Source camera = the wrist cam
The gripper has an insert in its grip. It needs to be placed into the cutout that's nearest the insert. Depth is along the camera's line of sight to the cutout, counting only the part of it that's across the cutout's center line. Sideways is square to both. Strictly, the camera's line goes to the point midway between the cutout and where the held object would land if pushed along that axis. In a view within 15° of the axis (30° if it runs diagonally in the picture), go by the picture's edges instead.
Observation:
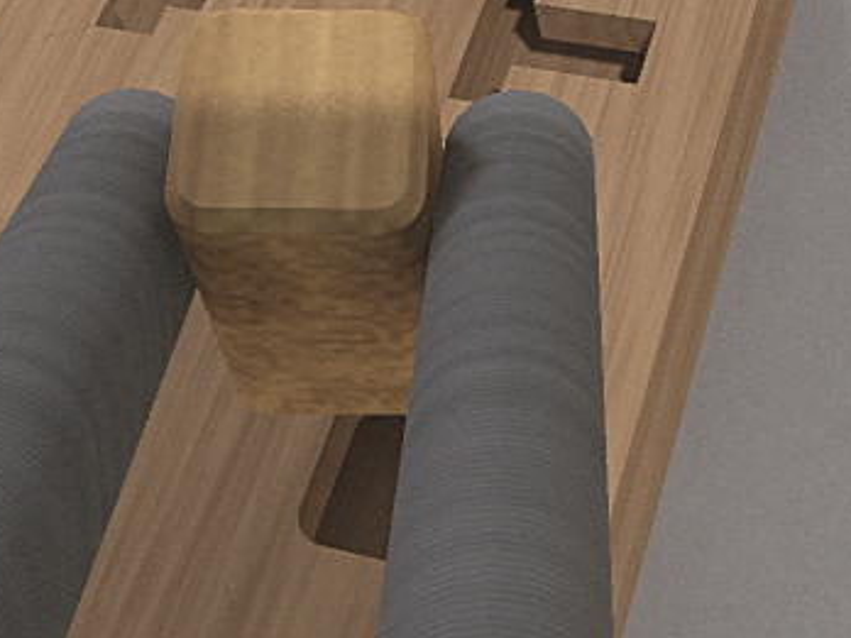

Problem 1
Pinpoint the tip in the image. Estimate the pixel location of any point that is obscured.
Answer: (347, 319)

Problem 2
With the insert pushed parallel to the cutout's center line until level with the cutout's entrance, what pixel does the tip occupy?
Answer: (417, 477)

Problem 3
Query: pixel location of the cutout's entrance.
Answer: (406, 471)

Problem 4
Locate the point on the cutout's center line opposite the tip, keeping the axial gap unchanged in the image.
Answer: (335, 312)

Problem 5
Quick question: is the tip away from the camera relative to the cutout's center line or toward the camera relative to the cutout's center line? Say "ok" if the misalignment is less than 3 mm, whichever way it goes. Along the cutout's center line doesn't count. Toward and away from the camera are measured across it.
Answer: ok

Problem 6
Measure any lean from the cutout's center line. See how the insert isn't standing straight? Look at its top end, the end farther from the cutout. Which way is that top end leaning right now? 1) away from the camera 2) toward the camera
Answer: 2

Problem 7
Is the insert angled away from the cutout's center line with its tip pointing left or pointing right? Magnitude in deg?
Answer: left, 4°

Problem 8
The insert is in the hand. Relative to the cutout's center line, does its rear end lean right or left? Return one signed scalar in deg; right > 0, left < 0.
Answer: 4

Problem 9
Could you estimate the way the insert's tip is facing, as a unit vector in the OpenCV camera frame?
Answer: [0.00, 0.53, 0.85]

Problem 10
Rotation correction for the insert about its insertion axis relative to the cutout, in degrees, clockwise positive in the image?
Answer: +16

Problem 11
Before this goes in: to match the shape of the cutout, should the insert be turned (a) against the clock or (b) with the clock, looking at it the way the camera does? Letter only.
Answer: b

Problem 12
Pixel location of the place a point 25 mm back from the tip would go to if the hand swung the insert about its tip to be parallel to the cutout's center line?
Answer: (252, 103)

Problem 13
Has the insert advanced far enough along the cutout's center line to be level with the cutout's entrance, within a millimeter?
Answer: no

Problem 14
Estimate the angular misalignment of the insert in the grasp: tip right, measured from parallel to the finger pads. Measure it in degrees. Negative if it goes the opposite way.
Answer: 0

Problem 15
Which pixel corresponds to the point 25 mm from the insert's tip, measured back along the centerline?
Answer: (307, 141)

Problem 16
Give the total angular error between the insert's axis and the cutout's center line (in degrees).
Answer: 10°
